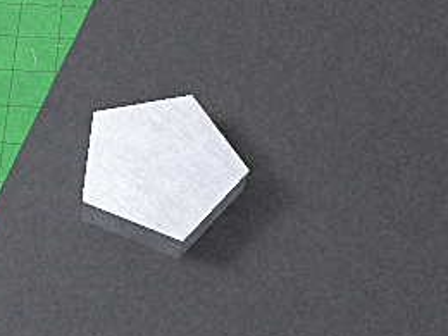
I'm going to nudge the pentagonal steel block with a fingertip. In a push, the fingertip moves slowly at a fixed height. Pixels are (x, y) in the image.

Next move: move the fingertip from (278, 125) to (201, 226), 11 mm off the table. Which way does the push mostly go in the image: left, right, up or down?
down

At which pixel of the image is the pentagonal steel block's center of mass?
(158, 172)

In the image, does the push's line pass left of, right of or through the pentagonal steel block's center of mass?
Right of it

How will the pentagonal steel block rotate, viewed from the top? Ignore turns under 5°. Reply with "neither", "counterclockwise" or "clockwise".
clockwise
